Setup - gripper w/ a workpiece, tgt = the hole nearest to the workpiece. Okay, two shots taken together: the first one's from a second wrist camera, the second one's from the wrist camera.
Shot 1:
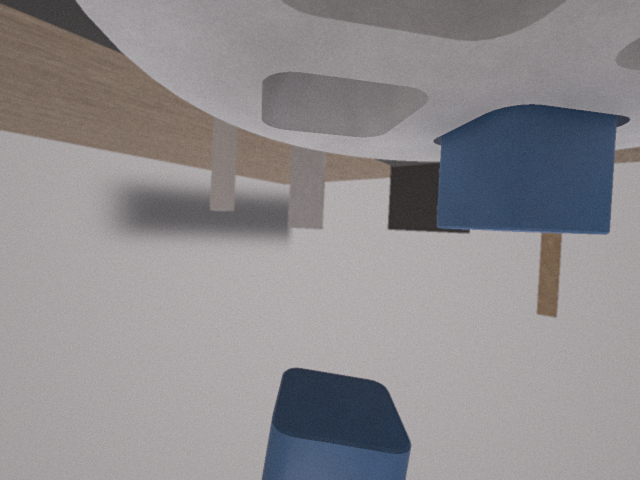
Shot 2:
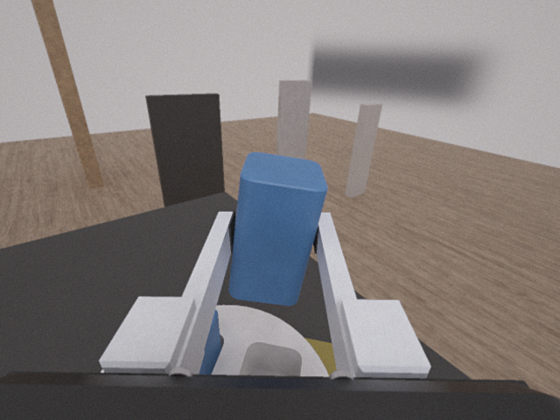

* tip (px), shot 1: [338, 400]
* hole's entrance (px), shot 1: [335, 112]
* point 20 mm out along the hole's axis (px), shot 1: [332, 178]
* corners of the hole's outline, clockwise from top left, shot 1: [261, 66], [443, 91], [377, 139], [261, 127]
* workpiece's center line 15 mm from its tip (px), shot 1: [330, 447]
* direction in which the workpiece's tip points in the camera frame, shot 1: [0.16, -0.99, -0.01]
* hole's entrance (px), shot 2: [270, 372]
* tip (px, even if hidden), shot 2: [265, 277]
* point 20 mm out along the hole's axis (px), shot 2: [270, 355]
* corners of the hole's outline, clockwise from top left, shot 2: [249, 339], [303, 351], [295, 413], [231, 397]
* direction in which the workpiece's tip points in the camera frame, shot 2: [-0.16, 0.87, 0.46]
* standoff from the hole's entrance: 90 mm
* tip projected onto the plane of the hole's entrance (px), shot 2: [263, 369]
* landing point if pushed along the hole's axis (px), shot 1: [352, 116]
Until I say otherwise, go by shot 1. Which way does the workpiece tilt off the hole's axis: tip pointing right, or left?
right
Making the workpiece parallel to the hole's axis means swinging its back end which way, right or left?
right
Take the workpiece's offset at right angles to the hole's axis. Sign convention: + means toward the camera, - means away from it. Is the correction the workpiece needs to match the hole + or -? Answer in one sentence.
The correction is +.
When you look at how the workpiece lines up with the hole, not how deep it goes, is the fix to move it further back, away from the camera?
No
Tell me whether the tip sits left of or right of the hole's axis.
right
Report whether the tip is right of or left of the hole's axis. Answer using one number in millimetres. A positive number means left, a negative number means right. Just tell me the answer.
-5
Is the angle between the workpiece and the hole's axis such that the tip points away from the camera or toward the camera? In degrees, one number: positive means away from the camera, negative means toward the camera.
1.0
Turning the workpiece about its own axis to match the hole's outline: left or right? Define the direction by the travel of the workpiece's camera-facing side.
right
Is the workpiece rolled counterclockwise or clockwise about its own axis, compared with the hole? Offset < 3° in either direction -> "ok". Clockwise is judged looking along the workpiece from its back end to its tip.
counterclockwise
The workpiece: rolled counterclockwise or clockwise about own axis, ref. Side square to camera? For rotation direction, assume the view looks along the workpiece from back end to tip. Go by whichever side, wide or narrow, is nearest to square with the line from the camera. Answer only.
clockwise
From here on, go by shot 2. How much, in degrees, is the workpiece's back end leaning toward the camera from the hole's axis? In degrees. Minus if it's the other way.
0.7
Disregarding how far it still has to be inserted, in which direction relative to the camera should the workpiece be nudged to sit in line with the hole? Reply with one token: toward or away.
toward
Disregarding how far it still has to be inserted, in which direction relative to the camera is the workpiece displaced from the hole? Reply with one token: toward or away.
away
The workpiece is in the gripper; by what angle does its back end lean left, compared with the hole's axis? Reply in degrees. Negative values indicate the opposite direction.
-6.7
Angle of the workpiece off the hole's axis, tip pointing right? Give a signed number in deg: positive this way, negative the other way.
-6.7
